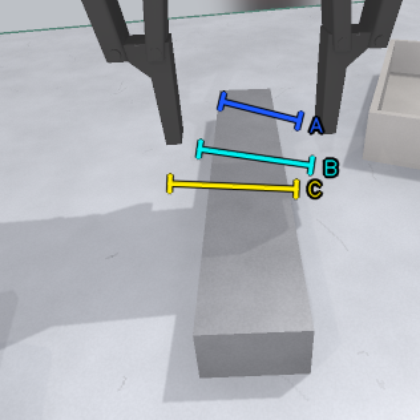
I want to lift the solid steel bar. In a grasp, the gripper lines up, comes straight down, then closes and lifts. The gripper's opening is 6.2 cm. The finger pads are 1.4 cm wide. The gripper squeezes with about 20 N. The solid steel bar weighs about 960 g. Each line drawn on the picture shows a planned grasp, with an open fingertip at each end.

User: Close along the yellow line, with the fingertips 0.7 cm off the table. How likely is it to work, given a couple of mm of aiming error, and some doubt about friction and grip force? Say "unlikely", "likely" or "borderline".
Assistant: likely
